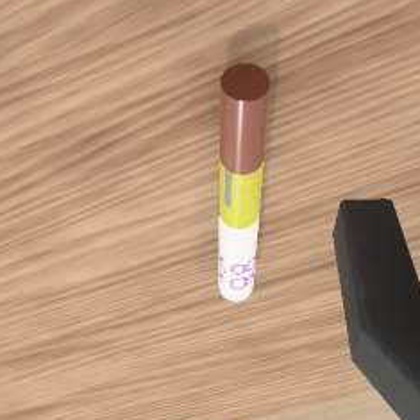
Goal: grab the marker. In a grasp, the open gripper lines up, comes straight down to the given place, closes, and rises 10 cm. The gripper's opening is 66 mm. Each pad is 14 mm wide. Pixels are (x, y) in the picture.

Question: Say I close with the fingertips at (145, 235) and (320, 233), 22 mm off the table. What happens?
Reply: The fingers miss it, and close on air.
